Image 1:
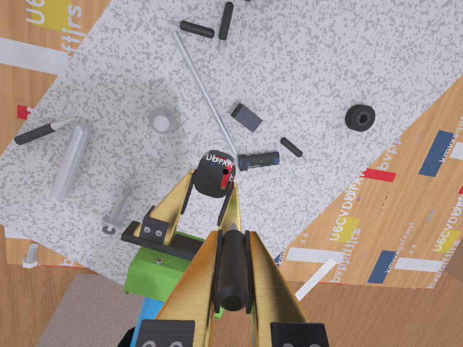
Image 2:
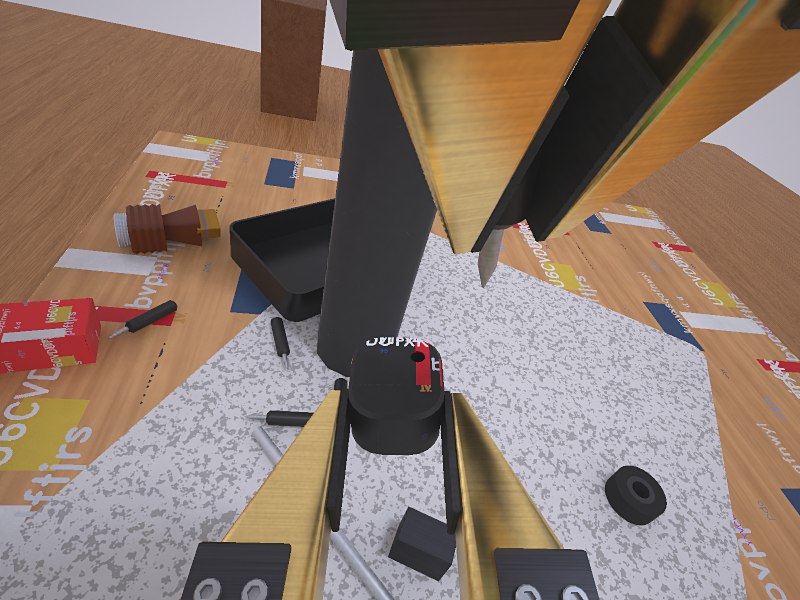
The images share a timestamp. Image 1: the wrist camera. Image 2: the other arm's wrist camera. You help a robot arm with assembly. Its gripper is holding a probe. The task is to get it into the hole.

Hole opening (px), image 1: (225, 171)
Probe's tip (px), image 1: (233, 222)
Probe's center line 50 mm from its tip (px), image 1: (232, 294)
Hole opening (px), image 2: (417, 356)
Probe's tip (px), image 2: (483, 287)
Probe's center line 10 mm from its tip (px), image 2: (491, 242)
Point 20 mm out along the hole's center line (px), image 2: (421, 298)
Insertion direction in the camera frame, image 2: [-0.02, 0.76, 0.65]
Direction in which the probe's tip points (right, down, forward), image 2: [-0.02, 0.76, 0.65]
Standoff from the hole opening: 35 mm
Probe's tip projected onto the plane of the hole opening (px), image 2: (462, 401)
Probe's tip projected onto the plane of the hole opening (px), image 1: (234, 197)
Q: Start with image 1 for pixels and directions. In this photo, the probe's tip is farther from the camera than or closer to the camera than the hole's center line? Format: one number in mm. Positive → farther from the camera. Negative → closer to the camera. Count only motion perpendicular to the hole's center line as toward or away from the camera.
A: 16
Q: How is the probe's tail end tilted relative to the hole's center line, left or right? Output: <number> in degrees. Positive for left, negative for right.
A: 0.0
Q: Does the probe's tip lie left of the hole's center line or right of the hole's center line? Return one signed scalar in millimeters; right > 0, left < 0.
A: 6
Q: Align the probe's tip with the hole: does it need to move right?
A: No
